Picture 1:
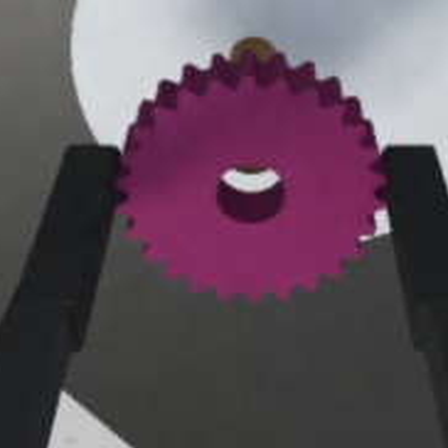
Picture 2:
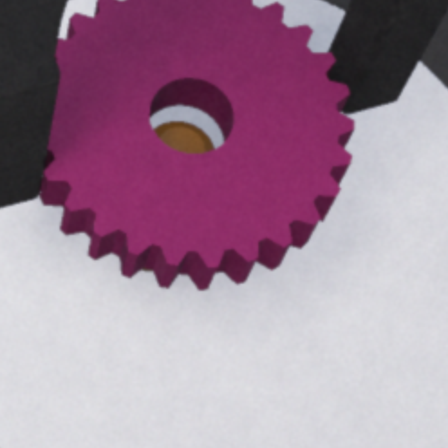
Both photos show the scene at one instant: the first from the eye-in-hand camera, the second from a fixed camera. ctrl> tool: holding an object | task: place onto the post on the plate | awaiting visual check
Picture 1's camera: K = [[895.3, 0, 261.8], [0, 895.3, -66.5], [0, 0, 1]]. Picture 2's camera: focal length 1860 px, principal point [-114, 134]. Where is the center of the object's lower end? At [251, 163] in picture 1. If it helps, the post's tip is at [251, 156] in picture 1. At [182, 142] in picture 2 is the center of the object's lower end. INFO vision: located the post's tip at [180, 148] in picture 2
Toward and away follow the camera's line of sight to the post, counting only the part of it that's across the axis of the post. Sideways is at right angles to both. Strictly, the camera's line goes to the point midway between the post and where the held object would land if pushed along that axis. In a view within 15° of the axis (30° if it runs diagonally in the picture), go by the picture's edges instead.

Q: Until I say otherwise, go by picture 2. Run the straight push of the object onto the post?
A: Yes. It's lined up and straight, so guide it straight on.
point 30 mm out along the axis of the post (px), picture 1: [249, 270]
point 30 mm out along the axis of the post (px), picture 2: [211, 56]
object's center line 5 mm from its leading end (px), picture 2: [187, 128]
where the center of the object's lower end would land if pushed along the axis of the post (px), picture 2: [180, 148]
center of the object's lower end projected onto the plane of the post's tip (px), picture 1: [251, 156]
